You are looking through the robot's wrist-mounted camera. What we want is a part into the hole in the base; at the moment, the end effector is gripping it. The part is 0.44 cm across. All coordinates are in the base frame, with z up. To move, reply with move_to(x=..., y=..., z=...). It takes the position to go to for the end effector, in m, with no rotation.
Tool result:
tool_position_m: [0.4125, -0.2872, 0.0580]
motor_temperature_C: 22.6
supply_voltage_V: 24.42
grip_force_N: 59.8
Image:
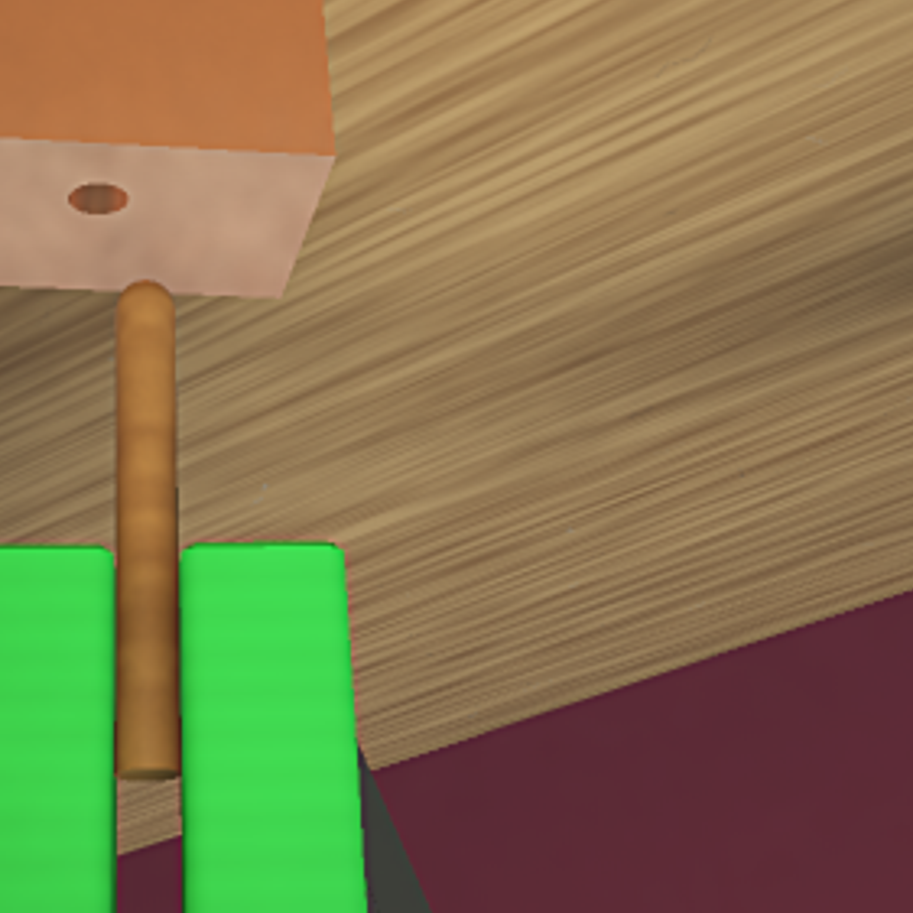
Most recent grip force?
59.8 N
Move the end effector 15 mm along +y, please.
move_to(x=0.4125, y=-0.2722, z=0.0580)
